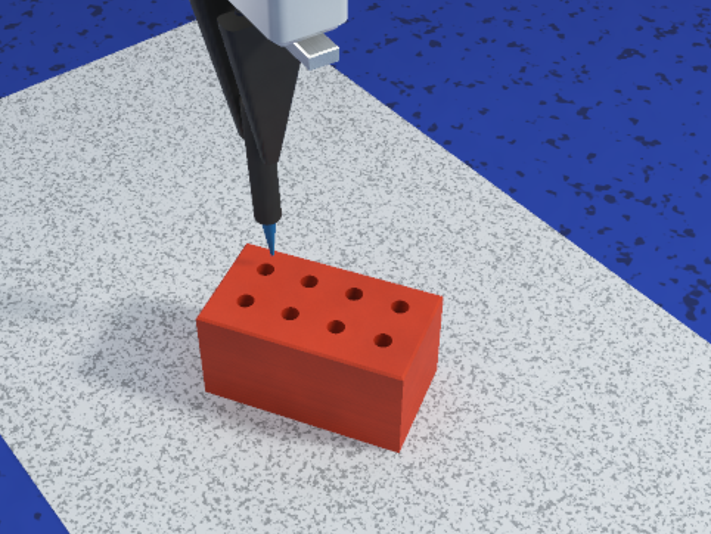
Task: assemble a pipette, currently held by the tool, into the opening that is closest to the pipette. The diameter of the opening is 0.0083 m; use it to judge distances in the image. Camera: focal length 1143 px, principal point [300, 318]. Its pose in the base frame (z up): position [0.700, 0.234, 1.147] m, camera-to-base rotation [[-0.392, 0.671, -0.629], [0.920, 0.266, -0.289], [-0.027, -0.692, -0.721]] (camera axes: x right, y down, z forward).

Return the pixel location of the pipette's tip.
[272, 254]
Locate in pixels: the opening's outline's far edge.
[265, 263]
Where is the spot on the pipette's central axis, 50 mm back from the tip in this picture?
[263, 174]
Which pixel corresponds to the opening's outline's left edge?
[256, 270]
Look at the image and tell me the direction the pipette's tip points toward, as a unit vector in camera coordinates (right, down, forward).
[0.06, 0.65, 0.76]
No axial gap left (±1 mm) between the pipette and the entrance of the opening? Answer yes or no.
no
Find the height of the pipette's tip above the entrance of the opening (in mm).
7 mm
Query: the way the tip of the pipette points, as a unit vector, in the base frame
[-0.07, 0.01, -1.00]
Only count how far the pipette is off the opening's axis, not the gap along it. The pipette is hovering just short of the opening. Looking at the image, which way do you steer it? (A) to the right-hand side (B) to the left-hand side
B
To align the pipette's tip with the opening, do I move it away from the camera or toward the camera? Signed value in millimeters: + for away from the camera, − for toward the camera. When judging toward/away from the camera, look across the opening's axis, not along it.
-2
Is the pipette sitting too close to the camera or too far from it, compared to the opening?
Too far
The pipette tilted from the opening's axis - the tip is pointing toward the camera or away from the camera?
away
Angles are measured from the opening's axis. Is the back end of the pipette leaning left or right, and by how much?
Left, 2°
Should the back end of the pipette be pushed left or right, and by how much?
Right, 2°
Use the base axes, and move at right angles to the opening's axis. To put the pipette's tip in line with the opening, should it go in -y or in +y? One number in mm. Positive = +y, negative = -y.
-2
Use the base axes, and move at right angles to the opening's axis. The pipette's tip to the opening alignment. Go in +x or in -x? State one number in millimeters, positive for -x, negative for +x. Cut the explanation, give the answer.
-3
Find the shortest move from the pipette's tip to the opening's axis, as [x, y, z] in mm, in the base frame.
[3.4, -2.3, 0.0]
